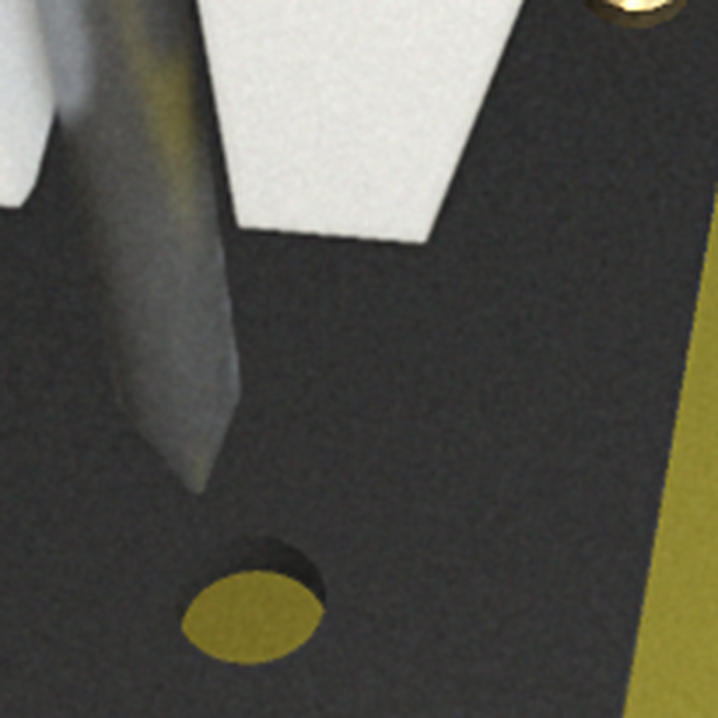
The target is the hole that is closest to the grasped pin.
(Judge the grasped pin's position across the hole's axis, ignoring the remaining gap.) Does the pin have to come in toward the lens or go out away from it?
in

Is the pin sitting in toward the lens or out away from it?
out

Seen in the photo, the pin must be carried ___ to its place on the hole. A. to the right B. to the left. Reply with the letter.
A

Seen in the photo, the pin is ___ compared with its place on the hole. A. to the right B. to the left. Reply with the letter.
B
